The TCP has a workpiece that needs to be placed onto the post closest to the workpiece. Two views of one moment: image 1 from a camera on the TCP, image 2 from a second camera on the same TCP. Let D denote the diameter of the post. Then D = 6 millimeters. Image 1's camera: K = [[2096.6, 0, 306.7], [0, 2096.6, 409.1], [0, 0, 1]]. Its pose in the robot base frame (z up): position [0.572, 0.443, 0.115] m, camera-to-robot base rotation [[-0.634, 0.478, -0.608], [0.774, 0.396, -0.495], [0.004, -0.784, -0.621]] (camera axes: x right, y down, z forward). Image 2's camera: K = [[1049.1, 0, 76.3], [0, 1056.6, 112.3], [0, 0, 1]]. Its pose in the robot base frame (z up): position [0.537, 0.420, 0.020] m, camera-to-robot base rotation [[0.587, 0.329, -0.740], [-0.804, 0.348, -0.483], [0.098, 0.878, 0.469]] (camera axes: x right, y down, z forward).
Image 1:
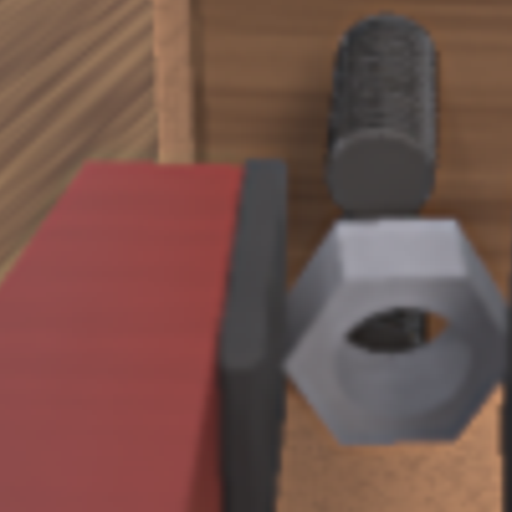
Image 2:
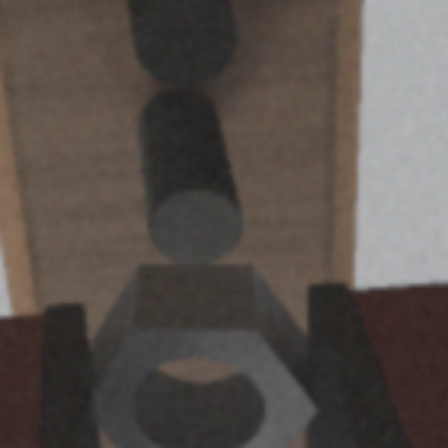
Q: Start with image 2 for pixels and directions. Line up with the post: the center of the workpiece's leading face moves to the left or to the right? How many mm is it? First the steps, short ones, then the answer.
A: Leading end at (198, 335), post at (196, 228)
Gap along the axis ≈ 10.3 mm
Pushed straight on, it lands at (181, 222)
Its miss has a component of 13.9 px to the left
Scale that way ≈ 16.69 px/mm
Offset = 13.9 / 16.69 = 0.8 mm
Answer: 0.8 mm right
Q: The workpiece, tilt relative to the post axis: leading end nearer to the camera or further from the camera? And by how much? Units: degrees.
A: 1° nearer
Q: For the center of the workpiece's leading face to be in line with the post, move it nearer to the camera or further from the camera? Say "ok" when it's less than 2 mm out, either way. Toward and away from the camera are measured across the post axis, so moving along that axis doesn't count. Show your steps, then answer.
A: Image 2: leading end at (198, 335), post at (196, 228)
Image 1: leading end at (392, 301), post at (380, 179)
Let g be the gap along the axis, d the offset away from image 2's camera, and s the offset to the right in image 2
s ≈ -0.8 mm
In image 2 it looks 5.4 mm out along the axis: 0.57 g + 0.82 d + 0.01 s = 5.4
In image 1 it looks 5.9 mm out along the axis: 0.53 g - 0.84 d + 0.09 s = 5.9
Solving: g = 10.3 mm, d = -0.6 mm
Answer: ok
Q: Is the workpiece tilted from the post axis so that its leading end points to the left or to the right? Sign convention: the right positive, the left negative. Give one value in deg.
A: 6
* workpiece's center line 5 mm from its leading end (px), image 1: (401, 361)
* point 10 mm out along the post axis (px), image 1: (374, 288)
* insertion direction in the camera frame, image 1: [0.06, -0.62, 0.78]
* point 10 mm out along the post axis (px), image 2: (215, 338)
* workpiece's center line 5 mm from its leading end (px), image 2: (198, 407)
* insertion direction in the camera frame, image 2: [0.00, -0.47, 0.88]
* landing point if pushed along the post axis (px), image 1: (396, 188)
